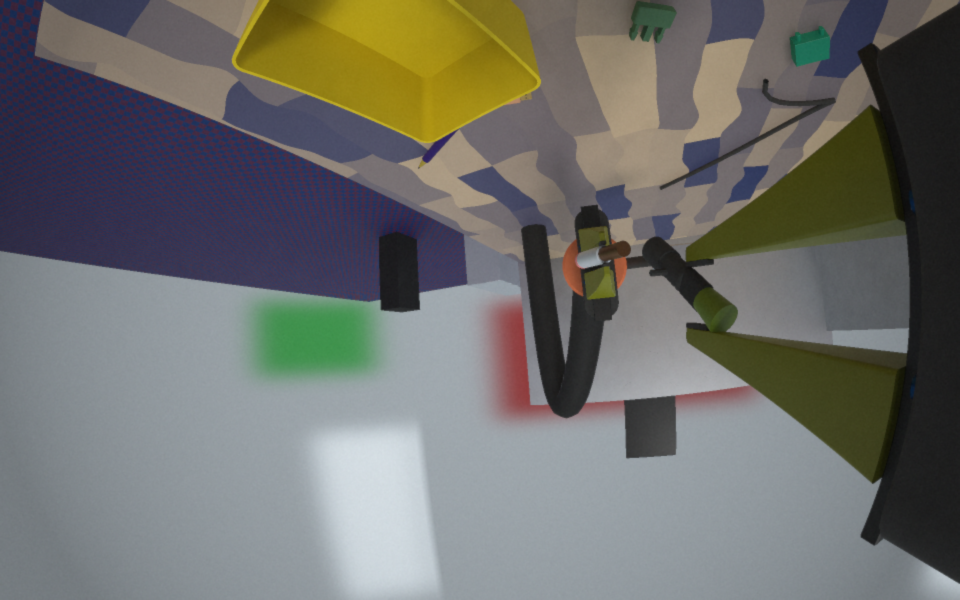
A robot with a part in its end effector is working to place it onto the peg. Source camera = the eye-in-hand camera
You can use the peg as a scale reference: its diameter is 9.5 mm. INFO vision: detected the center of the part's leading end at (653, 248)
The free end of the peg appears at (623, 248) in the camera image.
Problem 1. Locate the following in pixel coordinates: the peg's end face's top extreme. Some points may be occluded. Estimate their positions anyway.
(621, 240)
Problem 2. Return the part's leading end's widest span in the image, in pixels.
27
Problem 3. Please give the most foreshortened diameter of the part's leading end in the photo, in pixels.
21
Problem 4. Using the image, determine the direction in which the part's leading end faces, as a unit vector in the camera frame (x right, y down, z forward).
[-0.10, -0.55, 0.83]
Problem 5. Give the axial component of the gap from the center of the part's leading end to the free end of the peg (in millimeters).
28.5
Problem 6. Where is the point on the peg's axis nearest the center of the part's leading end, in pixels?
(648, 241)
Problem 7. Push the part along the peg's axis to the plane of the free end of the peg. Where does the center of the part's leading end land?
(628, 254)
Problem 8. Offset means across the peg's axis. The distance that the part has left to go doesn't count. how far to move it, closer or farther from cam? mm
closer, 1.7 mm
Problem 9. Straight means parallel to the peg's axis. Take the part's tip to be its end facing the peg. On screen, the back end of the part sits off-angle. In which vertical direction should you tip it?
Up
